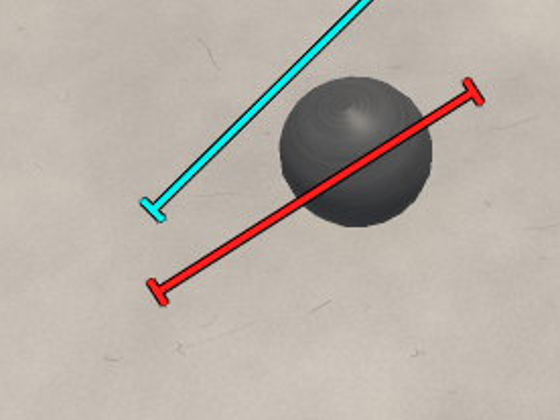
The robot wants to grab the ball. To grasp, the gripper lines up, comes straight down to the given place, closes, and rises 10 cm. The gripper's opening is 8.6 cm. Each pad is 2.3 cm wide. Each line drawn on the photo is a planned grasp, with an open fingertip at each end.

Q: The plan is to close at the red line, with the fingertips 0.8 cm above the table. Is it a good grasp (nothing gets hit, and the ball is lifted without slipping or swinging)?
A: Yes.
